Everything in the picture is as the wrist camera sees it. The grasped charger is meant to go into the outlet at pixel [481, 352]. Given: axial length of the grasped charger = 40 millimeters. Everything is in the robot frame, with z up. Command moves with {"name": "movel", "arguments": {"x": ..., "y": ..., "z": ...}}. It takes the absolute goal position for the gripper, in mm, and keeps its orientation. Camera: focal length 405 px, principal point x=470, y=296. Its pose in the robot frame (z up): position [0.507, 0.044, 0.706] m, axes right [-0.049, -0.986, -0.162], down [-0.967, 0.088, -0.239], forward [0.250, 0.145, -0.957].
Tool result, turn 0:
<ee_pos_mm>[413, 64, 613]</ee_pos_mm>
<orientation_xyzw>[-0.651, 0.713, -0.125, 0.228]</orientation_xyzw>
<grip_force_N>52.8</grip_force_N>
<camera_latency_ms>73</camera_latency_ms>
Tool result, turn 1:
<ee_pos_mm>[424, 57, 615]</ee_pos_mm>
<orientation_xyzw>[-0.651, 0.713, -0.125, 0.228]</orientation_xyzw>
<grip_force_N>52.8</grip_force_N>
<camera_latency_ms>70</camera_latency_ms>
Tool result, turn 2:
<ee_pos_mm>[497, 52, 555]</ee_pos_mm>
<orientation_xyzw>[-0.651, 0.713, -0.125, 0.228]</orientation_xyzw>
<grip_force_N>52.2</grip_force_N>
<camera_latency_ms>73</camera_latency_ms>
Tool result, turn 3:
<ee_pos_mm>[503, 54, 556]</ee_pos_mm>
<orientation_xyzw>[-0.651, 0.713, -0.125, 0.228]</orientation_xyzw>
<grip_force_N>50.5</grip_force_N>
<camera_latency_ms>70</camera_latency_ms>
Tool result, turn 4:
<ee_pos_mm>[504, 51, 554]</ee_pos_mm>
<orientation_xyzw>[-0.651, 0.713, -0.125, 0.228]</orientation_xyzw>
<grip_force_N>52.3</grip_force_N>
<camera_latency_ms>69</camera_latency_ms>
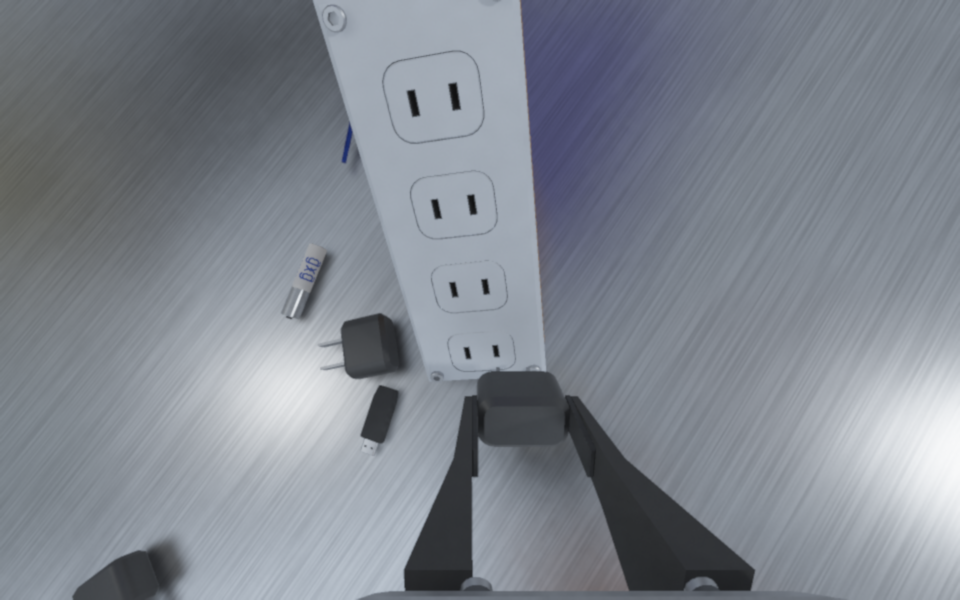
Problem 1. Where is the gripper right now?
[504, 51, 554]
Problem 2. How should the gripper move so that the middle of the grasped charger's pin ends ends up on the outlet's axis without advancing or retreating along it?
{"name": "movel", "arguments": {"x": 508, "y": 64, "z": 559}}
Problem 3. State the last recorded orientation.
[-0.651, 0.713, -0.125, 0.228]
